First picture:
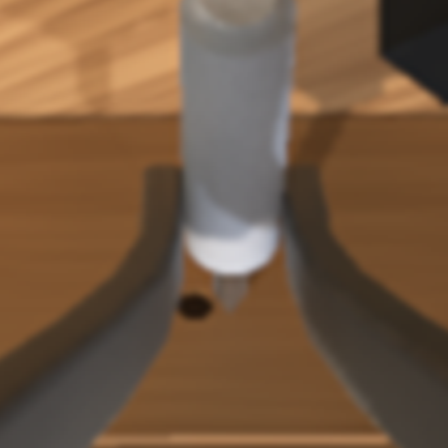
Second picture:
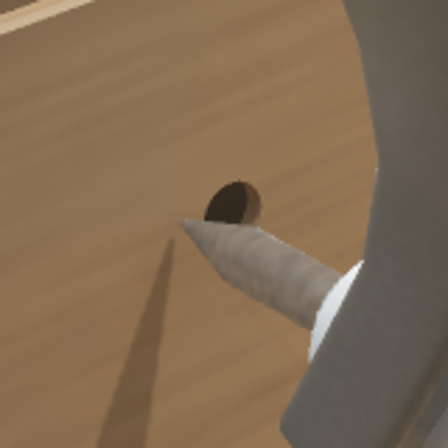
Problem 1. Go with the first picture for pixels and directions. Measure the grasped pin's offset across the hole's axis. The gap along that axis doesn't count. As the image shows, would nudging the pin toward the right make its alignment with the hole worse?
Yes
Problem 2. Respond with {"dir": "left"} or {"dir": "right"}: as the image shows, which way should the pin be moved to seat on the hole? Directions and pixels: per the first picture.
{"dir": "left"}
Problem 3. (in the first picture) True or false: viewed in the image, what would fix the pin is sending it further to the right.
False
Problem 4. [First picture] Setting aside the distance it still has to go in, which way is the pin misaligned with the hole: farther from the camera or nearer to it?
Nearer
